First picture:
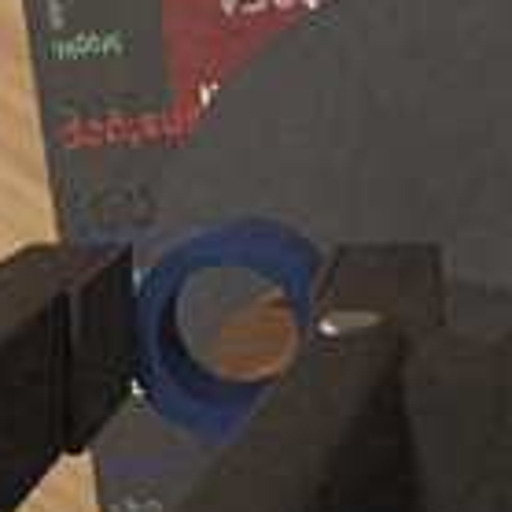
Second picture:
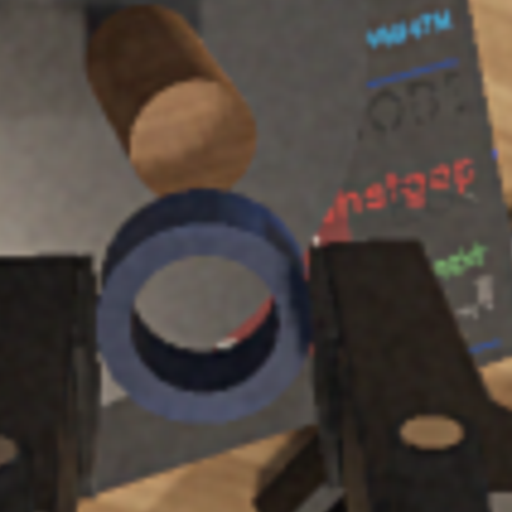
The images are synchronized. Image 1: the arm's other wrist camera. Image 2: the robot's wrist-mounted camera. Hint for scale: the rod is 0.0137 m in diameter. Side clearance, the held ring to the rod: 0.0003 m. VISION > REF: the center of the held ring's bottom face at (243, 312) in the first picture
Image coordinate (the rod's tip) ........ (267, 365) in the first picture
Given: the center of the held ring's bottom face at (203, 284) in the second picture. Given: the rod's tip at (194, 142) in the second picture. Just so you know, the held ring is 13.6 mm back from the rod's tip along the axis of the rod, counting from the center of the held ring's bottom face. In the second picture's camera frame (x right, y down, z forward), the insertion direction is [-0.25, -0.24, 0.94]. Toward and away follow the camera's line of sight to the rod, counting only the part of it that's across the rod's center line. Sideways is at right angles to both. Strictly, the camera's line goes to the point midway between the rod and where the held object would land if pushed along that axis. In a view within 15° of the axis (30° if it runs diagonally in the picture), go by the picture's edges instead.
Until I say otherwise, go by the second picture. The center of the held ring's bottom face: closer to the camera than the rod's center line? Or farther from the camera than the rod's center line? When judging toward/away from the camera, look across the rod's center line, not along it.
Farther

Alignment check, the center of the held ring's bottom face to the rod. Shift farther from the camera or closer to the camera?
Closer

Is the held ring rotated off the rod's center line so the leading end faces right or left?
Right

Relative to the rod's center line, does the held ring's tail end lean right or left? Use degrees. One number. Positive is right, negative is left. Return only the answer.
-11

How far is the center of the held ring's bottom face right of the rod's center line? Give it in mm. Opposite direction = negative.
-6.5

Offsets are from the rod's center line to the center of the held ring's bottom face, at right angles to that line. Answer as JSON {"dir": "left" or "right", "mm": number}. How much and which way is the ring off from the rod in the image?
{"dir": "left", "mm": 6.5}

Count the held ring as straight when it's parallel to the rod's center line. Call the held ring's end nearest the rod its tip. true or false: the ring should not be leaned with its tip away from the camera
true

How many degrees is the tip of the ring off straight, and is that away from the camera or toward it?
7°, away from the camera
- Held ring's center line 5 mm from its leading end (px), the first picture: (234, 325)
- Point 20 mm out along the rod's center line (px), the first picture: (193, 418)
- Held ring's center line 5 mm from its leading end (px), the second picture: (203, 306)
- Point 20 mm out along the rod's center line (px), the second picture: (243, 219)
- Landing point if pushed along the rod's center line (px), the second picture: (172, 228)
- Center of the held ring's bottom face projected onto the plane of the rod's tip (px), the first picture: (290, 284)

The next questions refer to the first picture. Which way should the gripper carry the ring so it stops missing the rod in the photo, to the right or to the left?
It should carry it to the left.
